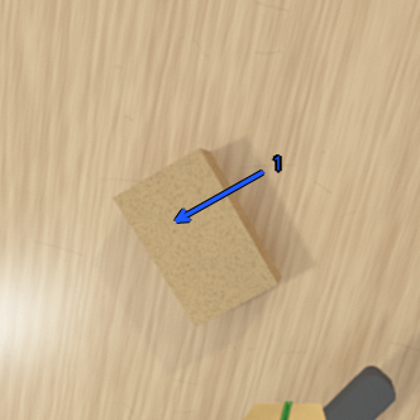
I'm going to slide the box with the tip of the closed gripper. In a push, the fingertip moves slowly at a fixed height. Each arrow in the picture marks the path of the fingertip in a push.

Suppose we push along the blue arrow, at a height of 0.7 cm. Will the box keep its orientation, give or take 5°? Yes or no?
No

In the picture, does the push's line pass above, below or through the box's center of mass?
Above it
